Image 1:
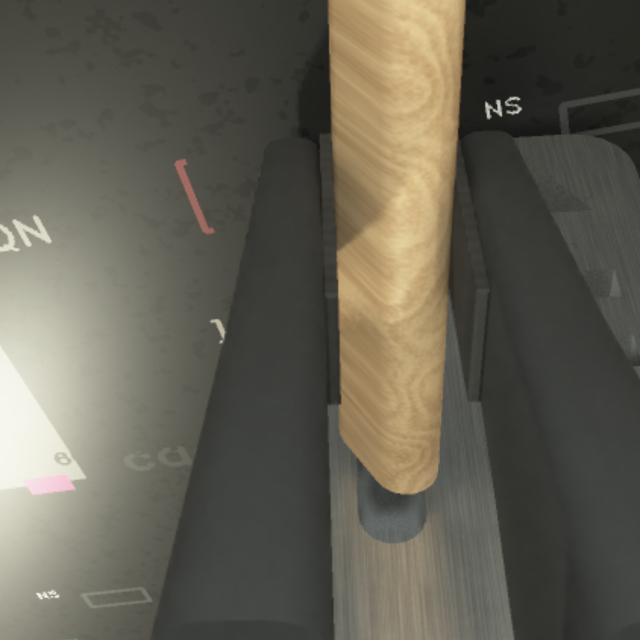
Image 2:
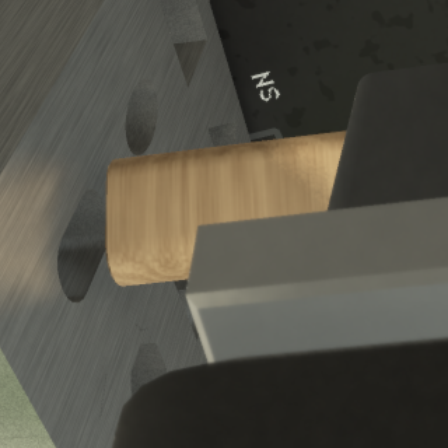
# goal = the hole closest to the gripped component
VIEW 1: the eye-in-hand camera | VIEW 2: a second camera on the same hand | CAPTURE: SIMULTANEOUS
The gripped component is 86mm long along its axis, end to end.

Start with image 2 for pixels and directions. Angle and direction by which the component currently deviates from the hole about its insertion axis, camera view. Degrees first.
31° counterclockwise
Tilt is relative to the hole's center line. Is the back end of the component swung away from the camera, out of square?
Yes
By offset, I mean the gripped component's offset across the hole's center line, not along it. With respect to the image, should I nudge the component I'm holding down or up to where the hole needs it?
down
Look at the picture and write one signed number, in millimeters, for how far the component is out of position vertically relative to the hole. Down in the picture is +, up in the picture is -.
-2.7 mm
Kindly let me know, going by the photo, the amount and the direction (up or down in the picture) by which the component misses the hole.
Up, 2.7 mm
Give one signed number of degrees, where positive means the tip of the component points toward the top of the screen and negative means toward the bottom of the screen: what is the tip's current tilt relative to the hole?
-2
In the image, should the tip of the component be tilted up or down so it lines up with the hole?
up
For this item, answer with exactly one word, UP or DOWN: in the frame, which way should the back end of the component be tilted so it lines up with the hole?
DOWN
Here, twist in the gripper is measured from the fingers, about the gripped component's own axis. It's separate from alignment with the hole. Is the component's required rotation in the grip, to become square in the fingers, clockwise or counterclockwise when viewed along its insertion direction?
Clockwise
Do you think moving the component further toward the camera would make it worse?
No
